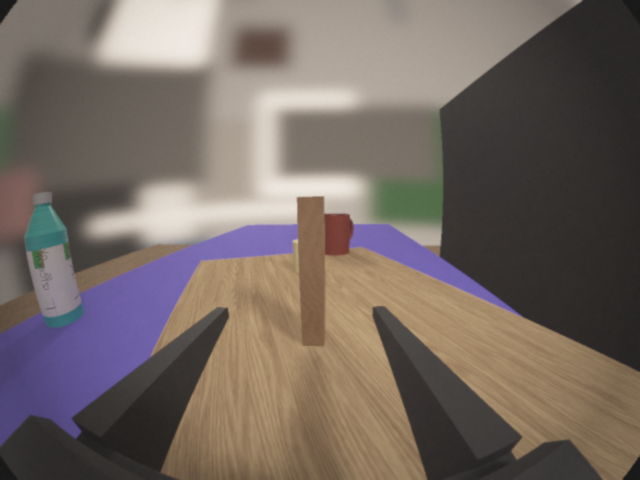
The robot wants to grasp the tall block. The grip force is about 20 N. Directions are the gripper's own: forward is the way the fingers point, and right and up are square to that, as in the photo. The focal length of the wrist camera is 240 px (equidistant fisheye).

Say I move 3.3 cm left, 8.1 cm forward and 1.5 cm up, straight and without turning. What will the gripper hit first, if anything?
The tall block

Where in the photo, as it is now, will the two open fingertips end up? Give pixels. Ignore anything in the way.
(222, 253) and (314, 252)

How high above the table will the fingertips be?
7.9 cm

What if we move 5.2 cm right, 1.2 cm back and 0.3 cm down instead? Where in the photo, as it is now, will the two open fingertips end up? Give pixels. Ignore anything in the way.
(316, 328) and (458, 315)

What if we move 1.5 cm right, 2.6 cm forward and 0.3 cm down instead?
(262, 298) and (385, 295)

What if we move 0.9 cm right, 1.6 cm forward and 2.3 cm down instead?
(253, 330) and (377, 328)

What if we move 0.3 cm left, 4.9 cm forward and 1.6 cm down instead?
(247, 300) and (353, 299)

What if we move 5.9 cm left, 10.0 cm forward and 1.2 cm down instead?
(208, 275) and (287, 275)

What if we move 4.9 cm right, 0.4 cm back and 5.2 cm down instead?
(313, 383) and (433, 370)

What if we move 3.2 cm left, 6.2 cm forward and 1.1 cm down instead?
(219, 287) and (315, 288)

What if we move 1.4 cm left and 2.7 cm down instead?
(216, 347) and (347, 350)
